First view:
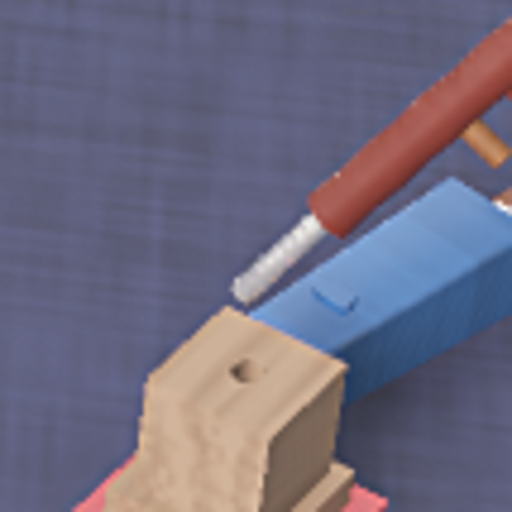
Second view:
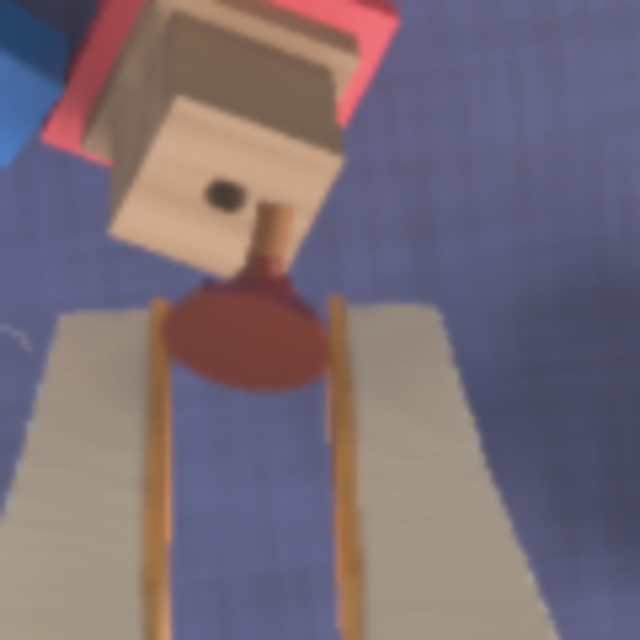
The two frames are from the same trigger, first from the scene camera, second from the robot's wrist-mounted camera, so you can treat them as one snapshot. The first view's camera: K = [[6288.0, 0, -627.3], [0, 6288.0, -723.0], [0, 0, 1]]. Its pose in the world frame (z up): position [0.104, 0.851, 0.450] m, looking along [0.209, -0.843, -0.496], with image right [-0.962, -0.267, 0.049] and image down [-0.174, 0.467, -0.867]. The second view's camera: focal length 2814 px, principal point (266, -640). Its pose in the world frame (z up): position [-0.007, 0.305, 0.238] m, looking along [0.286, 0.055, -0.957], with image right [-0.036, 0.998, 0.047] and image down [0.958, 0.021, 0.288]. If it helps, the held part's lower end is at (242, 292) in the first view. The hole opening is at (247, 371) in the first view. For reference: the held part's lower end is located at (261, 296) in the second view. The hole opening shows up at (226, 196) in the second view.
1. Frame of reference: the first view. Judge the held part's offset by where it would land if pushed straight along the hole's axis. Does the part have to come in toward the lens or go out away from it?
out

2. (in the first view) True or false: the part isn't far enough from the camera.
True

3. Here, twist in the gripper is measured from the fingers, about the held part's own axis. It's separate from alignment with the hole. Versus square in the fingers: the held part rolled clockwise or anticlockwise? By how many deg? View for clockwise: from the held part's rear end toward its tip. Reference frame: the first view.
Can't tell exactly from this view: probably between 40° clockwise and 7° clockwise. I'd look again from closer, or from another side.

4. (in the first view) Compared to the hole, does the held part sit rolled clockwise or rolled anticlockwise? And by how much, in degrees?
Hard to tell from this view: probably between 3° anticlockwise and 36° anticlockwise. A closer look or another angle would help.

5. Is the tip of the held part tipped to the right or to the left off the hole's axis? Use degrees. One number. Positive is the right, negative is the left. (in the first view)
-34

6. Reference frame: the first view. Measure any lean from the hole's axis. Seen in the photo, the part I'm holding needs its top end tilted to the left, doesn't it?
Yes

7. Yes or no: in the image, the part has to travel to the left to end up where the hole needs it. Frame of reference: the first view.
No

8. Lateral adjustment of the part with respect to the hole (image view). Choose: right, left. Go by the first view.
Right
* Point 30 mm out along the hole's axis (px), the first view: (281, 146)
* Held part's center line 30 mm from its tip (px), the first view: (433, 122)
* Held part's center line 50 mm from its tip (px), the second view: (253, 318)
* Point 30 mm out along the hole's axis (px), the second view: (238, 417)
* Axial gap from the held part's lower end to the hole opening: 12.3 mm
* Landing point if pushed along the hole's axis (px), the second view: (255, 212)
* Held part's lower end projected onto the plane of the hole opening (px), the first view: (229, 383)
